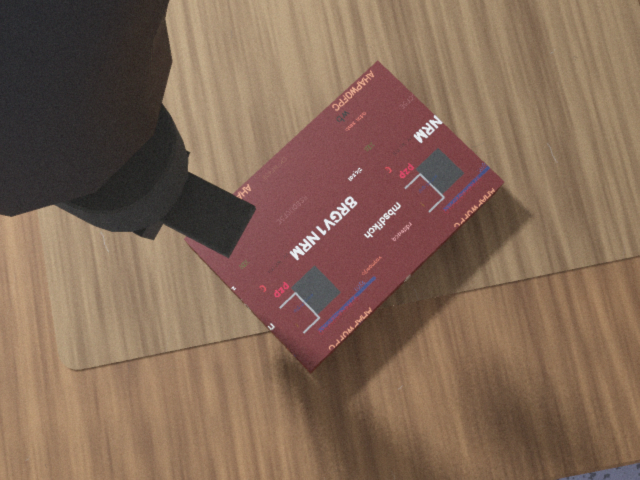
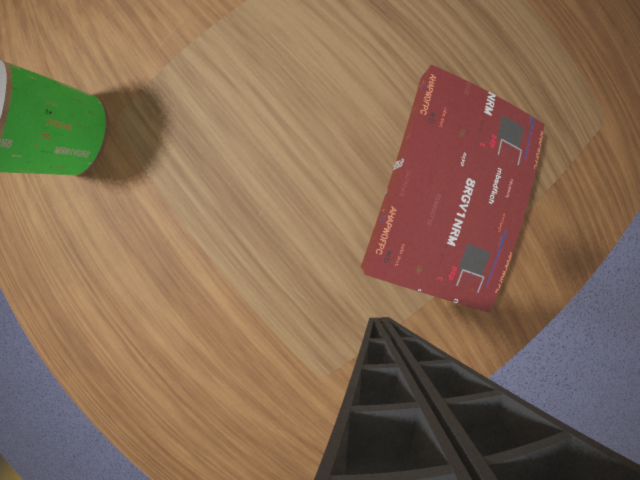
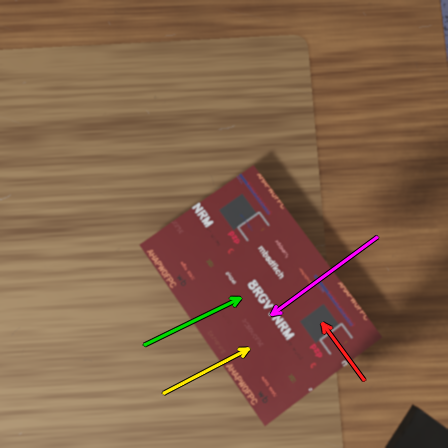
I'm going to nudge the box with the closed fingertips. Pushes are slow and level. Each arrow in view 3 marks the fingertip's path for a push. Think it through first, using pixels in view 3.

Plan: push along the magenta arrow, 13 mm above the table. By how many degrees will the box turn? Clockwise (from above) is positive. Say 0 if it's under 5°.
Center of mass: (257, 290)
Path: (376, 237) to (272, 314)
Looking along the push, its line passes 19 mm left of the center of mass.
Pushing on the left turns it clockwise.
Answer: 21
